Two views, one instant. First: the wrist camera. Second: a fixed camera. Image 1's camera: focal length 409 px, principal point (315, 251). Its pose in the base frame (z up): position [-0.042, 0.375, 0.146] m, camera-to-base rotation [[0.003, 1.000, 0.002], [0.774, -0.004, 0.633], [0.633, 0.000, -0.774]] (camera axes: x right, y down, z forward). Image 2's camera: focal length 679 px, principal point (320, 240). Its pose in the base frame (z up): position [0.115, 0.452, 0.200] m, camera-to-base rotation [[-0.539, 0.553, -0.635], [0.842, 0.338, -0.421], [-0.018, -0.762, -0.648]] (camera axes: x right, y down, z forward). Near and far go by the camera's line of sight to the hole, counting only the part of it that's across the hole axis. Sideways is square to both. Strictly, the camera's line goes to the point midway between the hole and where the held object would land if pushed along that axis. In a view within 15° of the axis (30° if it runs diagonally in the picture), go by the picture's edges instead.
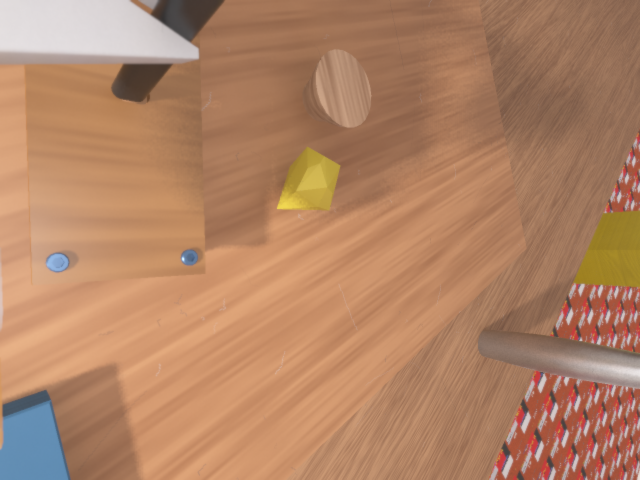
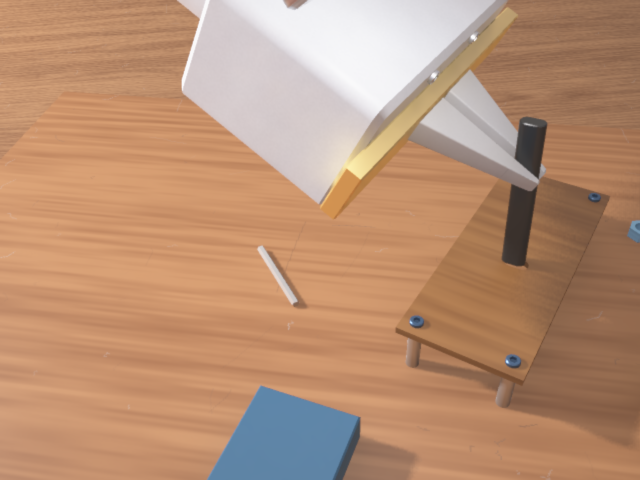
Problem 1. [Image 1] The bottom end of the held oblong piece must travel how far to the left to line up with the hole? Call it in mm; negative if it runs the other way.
-1.2
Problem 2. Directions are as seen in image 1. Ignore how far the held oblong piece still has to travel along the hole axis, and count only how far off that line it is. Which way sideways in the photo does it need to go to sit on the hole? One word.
right
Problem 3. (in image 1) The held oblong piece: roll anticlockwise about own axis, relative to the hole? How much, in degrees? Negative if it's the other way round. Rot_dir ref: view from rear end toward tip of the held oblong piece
0
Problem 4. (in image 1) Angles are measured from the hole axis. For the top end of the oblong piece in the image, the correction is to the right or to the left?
right
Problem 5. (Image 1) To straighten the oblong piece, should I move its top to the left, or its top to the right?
Top to the right
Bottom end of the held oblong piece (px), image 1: (128, 91)
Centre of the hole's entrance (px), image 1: (132, 92)
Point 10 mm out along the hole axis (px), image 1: (143, 81)
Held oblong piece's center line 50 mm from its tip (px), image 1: (187, 5)
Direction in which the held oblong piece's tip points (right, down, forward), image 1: [-0.59, 0.00, 0.81]
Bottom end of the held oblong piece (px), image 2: (513, 261)
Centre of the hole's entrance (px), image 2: (516, 262)
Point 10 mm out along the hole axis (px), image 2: (520, 243)
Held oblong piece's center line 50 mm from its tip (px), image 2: (529, 149)
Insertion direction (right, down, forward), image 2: [0.02, 0.76, 0.65]
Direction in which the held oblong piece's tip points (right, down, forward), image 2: [0.07, 0.78, 0.62]
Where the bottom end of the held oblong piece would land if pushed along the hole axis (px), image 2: (513, 262)
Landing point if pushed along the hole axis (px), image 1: (128, 92)
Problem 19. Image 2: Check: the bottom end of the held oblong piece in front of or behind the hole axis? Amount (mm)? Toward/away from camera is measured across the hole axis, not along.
Behind, 0.2 mm
